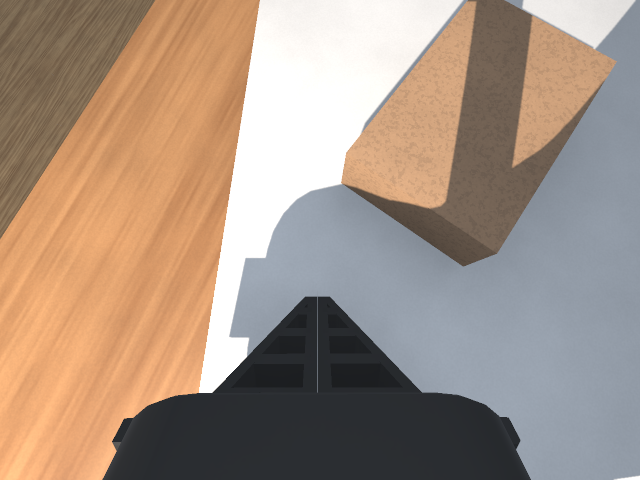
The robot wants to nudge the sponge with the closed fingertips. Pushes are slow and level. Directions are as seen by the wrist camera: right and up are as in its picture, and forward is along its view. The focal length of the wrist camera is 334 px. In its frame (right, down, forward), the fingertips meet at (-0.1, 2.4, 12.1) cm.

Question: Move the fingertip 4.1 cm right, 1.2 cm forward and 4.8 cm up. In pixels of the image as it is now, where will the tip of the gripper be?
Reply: (421, 181)

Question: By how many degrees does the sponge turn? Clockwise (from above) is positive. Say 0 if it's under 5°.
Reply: 0
